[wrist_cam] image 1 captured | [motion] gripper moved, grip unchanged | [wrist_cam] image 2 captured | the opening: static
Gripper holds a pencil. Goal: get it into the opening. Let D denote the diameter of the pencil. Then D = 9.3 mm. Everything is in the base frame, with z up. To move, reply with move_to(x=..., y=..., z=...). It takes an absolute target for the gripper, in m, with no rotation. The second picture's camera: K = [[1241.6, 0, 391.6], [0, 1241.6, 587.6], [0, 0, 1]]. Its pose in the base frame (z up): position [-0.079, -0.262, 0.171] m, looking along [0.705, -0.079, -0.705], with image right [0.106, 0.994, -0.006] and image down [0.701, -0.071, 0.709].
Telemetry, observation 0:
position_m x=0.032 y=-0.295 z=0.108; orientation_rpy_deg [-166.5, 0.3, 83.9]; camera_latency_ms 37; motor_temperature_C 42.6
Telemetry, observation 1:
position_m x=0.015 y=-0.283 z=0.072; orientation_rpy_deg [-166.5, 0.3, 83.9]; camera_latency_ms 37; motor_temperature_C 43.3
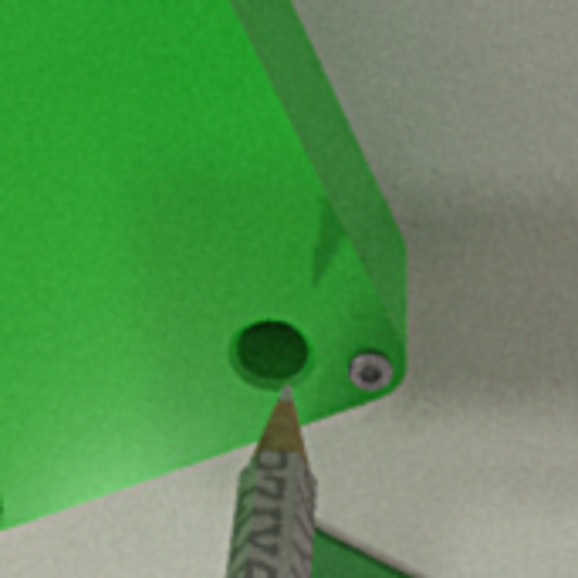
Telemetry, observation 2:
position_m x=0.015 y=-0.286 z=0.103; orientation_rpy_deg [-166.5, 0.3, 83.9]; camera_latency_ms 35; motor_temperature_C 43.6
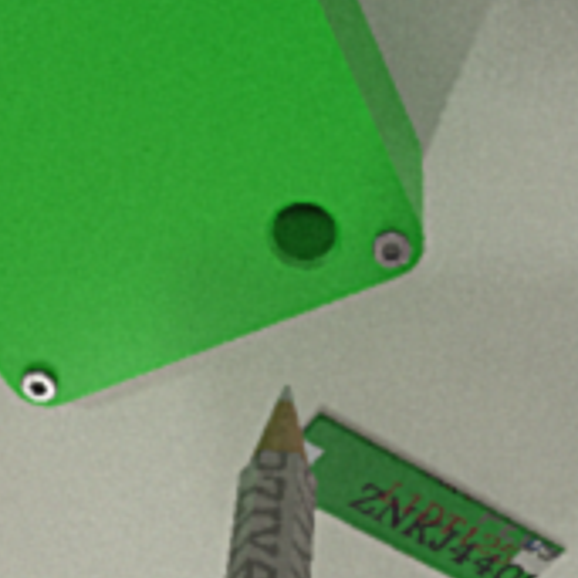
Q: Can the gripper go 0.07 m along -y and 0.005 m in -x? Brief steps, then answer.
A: Now at x=0.015 y=-0.286 z=0.103
Move by x=-0.005 y=-0.070 z=0.000
x: 0.015 - 0.005 = 0.010
y: -0.286 - 0.070 = -0.356
z: 0.103 + 0.000 = 0.103
Final answer: move_to(x=0.010, y=-0.356, z=0.103)

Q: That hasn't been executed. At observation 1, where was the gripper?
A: x=0.015 y=-0.283 z=0.072

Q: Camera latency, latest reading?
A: 35 ms

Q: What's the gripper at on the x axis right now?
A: 0.015 m

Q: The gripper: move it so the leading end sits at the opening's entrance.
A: move_to(x=0.015, y=-0.286, z=0.064)
